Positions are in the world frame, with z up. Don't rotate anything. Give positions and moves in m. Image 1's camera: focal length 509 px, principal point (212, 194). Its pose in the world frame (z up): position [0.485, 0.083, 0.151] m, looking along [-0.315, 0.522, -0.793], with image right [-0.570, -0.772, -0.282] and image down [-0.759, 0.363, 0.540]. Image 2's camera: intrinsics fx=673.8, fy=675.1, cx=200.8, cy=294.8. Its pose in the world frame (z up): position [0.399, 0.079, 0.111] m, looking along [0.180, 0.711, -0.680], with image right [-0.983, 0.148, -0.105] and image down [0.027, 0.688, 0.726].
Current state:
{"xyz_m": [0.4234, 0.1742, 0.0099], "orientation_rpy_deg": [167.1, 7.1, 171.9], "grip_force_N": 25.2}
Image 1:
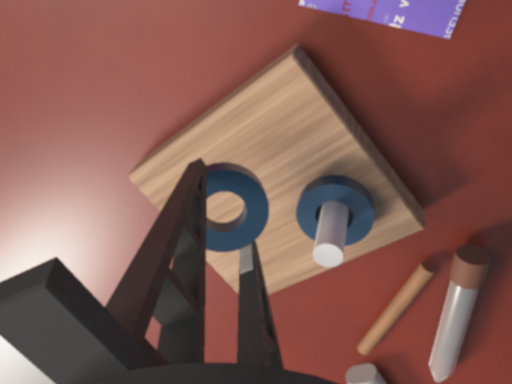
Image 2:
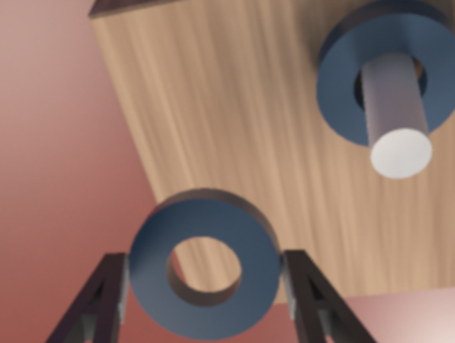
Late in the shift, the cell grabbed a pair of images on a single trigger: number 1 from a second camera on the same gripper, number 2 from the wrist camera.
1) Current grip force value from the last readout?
25.2 N

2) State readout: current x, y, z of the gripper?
[0.4234, 0.1742, 0.0099]
